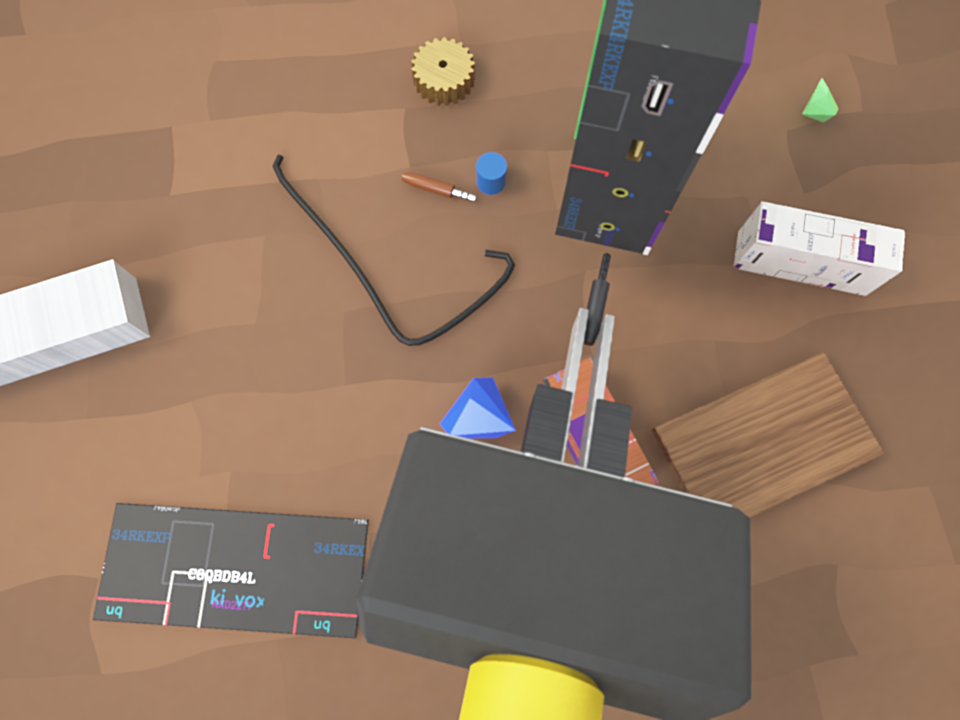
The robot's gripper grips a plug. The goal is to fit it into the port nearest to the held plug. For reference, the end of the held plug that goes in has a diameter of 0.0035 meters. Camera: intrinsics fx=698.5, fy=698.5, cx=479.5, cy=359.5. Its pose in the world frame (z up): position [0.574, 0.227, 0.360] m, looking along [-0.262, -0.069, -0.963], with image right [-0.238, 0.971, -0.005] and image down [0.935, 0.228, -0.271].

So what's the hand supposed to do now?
Move the plug 0.002 m to the left. Then guide it straight in.

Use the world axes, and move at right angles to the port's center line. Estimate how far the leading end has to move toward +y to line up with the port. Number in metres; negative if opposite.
-0.002

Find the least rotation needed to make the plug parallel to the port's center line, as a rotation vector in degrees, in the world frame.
[0, 1, 0]

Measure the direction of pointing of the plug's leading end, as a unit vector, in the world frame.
[-1.00, 0.00, -0.02]

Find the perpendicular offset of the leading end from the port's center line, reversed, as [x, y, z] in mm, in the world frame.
[0.0, -2.5, 0.1]
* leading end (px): (607, 254)
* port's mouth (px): (607, 226)
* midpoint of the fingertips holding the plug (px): (593, 321)
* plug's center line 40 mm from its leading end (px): (589, 338)
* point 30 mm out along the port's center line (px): (594, 288)
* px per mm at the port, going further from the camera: 1.1
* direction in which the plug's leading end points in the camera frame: [0.24, -0.93, 0.28]
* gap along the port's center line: 0.013 m
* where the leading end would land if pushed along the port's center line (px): (612, 227)
